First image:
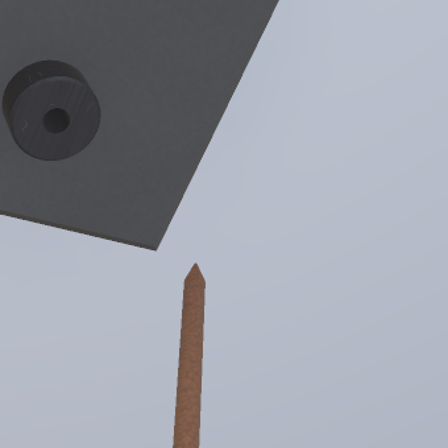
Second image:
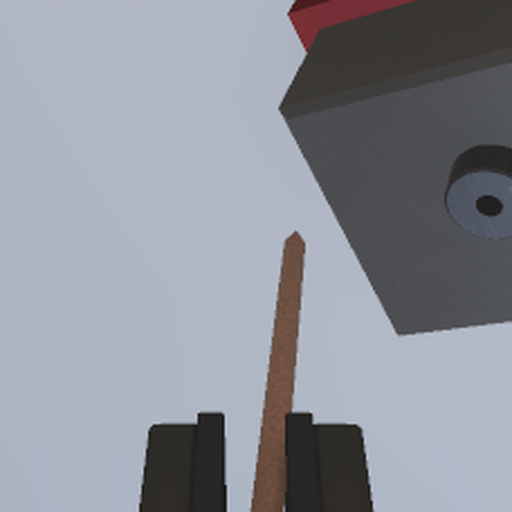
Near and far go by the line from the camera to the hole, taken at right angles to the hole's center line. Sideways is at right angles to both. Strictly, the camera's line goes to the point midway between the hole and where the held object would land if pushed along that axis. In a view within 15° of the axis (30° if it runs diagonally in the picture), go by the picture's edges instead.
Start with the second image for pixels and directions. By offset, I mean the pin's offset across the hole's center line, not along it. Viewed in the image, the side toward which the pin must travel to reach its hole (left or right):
Right
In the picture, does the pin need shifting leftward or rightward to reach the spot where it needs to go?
It needs shifting rightward.
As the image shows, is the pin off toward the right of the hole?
No
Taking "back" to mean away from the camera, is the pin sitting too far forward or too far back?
too far back
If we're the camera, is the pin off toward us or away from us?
away from us
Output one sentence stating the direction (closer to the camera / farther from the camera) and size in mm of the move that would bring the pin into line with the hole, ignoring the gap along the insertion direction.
Move it 5 mm closer to the camera.
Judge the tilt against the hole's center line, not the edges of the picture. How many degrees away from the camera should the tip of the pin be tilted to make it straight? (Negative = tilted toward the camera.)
-19°
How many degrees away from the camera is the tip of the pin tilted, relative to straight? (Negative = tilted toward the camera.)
19°
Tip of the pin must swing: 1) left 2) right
2
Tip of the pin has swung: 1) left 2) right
1
